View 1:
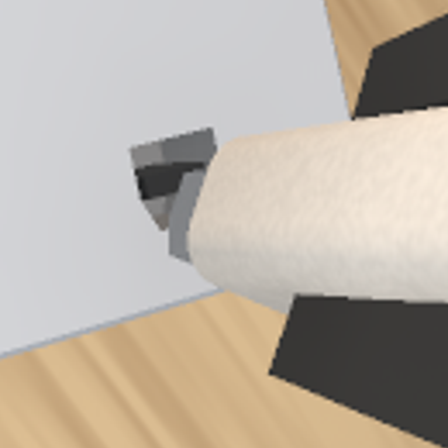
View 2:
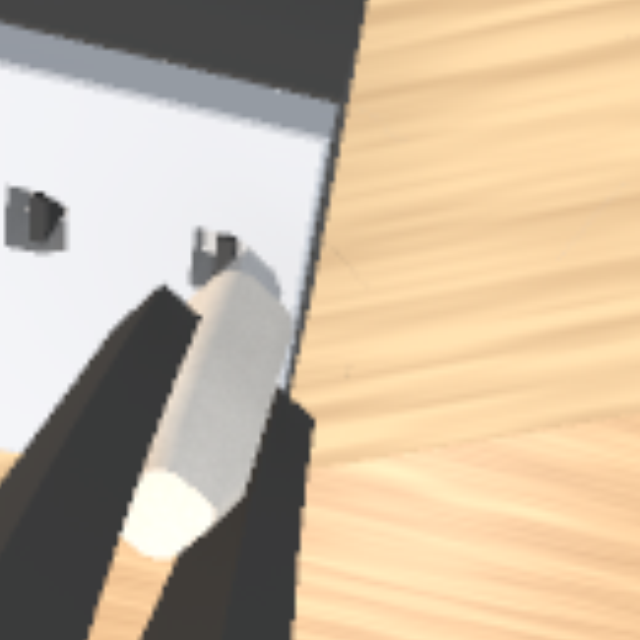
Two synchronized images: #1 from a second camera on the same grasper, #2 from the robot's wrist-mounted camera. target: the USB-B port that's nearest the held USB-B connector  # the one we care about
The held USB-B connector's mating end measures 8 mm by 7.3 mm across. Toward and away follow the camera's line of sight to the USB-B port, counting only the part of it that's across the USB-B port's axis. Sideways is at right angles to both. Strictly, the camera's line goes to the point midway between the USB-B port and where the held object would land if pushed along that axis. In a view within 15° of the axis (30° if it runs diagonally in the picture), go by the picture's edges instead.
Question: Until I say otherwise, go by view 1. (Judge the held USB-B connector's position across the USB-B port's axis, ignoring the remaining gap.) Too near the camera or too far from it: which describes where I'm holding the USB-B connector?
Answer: Too far from it.
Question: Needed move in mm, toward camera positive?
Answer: 1 mm
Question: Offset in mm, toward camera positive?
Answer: -1 mm
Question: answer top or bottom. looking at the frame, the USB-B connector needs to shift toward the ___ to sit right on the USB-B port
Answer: top
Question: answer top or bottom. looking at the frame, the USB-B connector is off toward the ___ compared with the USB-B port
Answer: bottom
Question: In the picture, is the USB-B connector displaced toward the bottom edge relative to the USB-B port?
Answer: Yes
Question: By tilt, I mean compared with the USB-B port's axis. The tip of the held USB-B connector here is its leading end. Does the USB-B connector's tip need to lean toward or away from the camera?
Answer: It needs to lean toward the camera.
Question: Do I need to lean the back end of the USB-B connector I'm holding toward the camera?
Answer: No.
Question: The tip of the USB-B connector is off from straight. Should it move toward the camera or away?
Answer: toward
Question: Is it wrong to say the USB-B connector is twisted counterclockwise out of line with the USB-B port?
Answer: Yes
